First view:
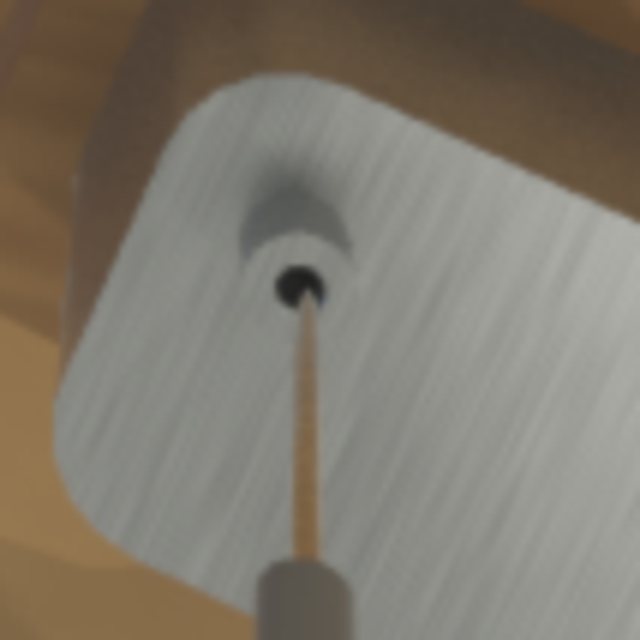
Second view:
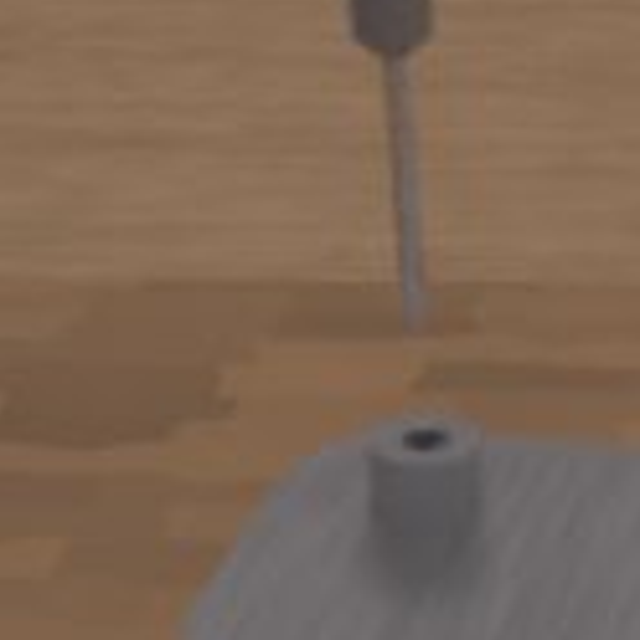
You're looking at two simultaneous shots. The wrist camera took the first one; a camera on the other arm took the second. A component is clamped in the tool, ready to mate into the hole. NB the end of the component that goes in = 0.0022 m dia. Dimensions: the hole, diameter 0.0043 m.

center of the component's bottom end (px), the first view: [308, 290]
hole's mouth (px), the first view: [300, 290]
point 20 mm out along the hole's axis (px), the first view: [317, 438]
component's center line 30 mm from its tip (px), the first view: [305, 603]
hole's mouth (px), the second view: [424, 438]
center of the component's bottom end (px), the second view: [416, 334]
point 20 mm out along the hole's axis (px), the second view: [421, 224]
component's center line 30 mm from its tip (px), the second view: [392, 28]
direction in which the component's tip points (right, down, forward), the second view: [0.03, 0.87, 0.50]
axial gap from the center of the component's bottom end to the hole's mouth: 7.9 mm
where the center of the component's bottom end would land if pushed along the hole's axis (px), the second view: [418, 416]
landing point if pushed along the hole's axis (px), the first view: [301, 238]

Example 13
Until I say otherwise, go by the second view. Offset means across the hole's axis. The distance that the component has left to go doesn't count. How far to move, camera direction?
4.5 mm toward the camera.

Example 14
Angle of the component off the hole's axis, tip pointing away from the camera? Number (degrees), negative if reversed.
9.6

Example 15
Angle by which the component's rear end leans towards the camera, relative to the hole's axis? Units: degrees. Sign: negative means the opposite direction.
9.6

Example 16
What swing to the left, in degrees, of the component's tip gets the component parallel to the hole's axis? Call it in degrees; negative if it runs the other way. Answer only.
2.9
